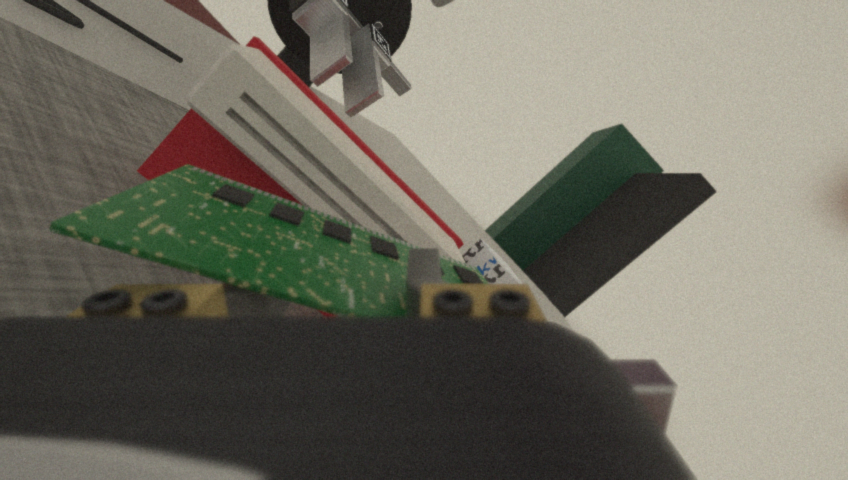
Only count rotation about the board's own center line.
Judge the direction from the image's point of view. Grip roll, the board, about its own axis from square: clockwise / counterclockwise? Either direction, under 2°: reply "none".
Clockwise
